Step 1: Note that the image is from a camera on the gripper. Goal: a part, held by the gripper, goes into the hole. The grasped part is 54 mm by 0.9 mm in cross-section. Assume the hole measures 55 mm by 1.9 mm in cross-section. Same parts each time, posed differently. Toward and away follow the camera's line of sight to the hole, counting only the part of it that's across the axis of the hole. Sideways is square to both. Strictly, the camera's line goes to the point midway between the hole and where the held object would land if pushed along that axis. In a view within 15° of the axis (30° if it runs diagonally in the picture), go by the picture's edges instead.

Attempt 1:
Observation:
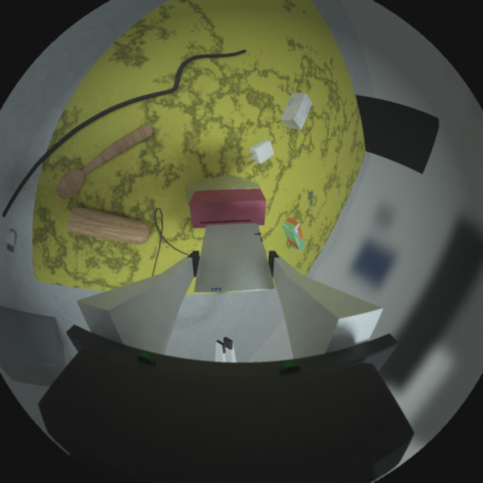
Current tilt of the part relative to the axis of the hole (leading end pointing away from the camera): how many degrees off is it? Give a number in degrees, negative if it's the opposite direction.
1
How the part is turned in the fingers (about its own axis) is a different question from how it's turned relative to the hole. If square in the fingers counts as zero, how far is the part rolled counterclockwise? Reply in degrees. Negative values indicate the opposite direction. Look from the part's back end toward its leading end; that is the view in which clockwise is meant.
0
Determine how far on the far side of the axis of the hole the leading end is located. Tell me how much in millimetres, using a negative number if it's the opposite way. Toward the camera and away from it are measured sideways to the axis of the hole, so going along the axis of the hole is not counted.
-1
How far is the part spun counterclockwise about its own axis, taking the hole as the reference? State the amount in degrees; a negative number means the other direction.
0
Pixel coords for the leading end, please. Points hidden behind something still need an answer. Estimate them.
(231, 224)
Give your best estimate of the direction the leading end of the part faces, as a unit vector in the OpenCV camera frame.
[-0.06, -0.59, 0.81]
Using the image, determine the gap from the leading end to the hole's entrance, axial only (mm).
7 mm

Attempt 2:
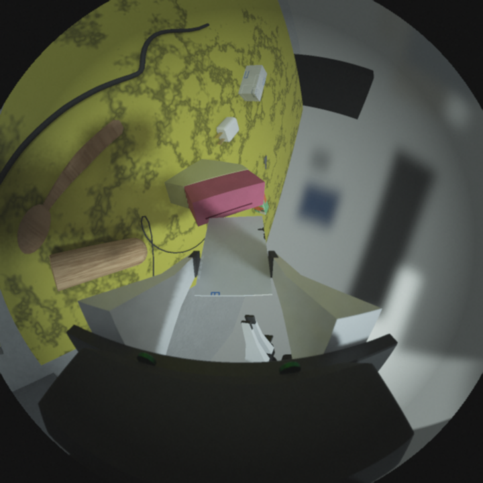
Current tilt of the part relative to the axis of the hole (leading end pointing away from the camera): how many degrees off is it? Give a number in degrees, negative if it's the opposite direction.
16
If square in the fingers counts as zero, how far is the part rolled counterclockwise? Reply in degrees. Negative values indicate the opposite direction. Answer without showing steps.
3
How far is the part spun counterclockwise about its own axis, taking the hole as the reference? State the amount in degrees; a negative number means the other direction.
2
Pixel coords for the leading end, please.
(235, 217)
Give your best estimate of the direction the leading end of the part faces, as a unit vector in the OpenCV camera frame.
[0.00, -0.72, 0.70]
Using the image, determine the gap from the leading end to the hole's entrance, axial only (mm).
13 mm

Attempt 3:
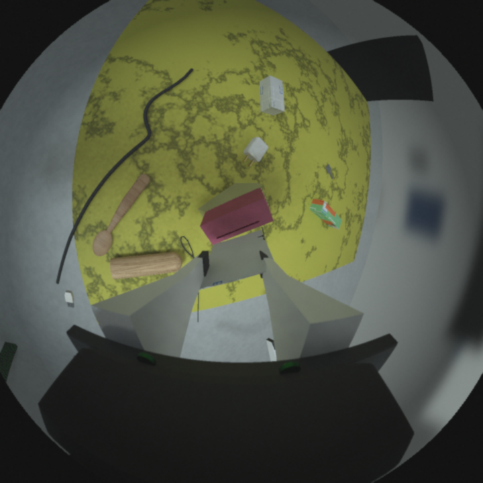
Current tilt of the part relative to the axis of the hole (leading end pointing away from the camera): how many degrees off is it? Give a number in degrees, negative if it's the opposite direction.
17
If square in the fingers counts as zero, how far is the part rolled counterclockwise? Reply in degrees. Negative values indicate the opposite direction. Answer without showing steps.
18
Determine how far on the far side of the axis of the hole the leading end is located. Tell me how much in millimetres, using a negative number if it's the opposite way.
0
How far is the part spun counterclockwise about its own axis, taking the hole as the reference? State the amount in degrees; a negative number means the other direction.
-7
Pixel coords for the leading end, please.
(237, 237)
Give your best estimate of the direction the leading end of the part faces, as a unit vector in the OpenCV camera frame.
[-0.01, -0.33, 0.94]
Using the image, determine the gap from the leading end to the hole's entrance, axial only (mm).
15 mm

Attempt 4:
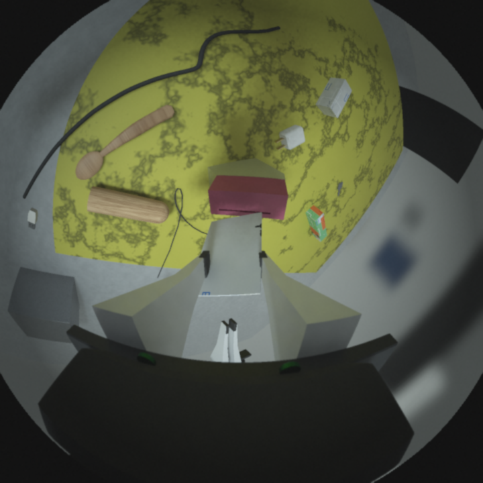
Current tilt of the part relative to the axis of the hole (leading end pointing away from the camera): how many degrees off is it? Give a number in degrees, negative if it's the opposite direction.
0
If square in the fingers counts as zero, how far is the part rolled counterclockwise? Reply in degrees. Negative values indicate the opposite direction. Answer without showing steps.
17
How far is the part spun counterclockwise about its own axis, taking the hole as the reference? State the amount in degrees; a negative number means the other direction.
17
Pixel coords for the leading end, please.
(235, 217)
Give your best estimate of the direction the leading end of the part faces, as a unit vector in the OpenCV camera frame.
[0.09, -0.72, 0.69]
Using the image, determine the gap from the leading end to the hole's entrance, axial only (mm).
11 mm
